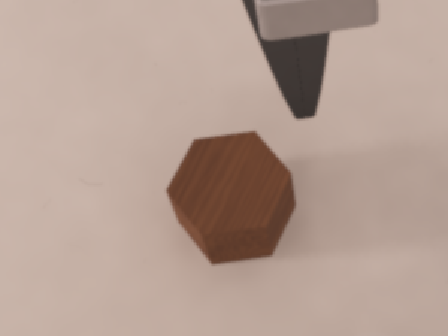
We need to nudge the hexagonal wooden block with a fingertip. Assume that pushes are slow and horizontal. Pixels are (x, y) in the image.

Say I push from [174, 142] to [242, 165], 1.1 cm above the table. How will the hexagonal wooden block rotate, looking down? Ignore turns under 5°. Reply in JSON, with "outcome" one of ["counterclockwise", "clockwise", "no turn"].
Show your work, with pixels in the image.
In the image, it goes mostly right.
The center of mass is at [233, 198]. Projected to the push's height, it's at [235, 206].
The push's line passes above the center of mass.
Pushing right, above the center of mass, turns it clockwise.
Answer: {"outcome": "clockwise"}
